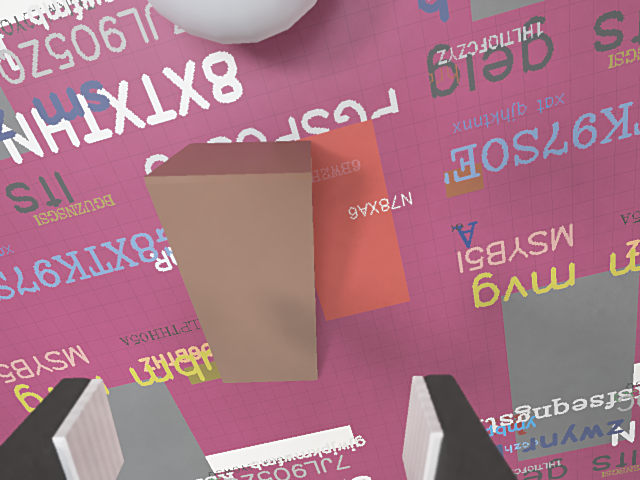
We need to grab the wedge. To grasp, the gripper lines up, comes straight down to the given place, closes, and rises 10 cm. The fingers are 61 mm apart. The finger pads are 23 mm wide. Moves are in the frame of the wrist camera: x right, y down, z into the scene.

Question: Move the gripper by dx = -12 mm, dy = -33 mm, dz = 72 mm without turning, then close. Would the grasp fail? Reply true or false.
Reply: false

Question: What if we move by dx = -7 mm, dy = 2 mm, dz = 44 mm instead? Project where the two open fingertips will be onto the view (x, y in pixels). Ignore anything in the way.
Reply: [161, 366] and [354, 364]

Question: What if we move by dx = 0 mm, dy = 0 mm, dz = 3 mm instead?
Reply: [122, 414] and [403, 411]

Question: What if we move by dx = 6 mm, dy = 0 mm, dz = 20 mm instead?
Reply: [175, 387] and [412, 384]

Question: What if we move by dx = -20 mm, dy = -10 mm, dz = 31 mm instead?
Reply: [100, 337] and [315, 336]

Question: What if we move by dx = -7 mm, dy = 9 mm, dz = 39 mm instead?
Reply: [157, 393] and [358, 391]

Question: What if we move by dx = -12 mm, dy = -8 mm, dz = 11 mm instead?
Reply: [87, 367] and [347, 365]

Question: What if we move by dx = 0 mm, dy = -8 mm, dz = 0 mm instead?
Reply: [114, 384] and [406, 381]
